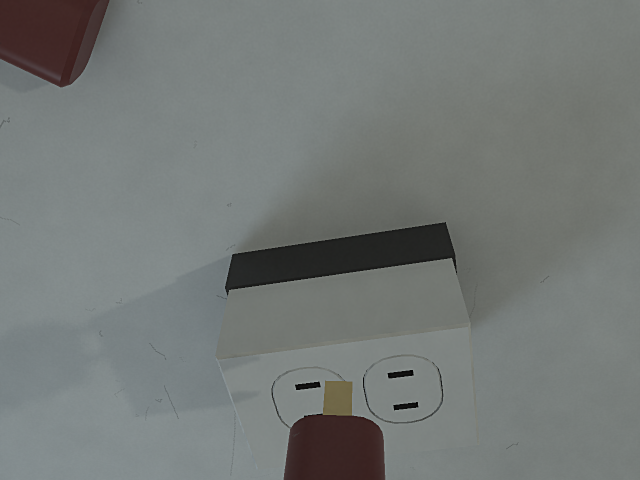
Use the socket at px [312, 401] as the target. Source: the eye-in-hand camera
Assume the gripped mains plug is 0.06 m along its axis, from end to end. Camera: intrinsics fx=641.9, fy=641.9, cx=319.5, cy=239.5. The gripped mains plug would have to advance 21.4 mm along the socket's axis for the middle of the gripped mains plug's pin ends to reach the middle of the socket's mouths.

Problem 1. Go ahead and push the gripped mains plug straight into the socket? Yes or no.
No. Swing the gripped mains plug's rear end 2.5 degrees to the right and 4.1 degrees away from the viewer, pivoting on its tip. Roll it 9.5 degrees anticlockwise, as seen from its rear end. Shift the gripped mains plug 7 mm to the left and 22 mm away from the viewer. Then slide it straight in.
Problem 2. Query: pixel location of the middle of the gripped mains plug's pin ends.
[338, 403]
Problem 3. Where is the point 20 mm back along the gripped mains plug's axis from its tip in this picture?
[336, 469]
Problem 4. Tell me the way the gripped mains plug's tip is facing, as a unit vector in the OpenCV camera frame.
[0.06, -0.48, 0.88]
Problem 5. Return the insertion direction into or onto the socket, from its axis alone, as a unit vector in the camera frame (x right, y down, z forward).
[0.01, -0.54, 0.84]
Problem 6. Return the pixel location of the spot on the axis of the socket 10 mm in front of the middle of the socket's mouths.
[311, 429]
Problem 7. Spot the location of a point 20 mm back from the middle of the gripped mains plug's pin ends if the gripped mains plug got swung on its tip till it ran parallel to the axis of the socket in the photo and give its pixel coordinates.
[340, 474]
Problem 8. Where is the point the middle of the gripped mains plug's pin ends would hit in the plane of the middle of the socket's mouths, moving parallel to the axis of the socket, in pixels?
[337, 342]
